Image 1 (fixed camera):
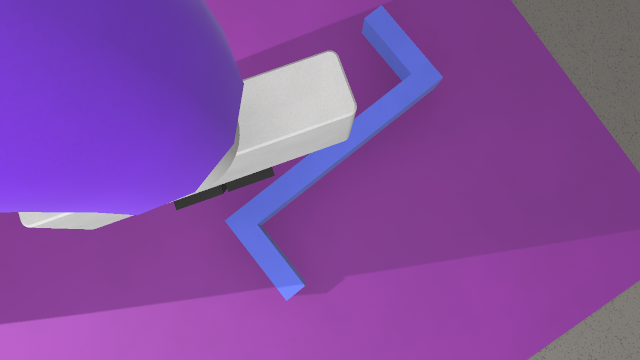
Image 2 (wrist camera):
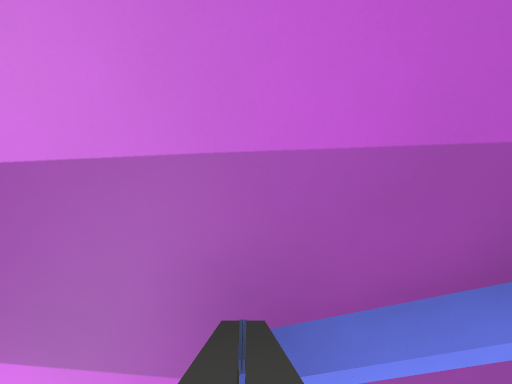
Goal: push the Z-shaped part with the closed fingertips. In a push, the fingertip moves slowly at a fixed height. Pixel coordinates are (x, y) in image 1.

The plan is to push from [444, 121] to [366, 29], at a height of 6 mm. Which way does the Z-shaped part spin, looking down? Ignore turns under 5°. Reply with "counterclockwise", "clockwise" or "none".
counterclockwise
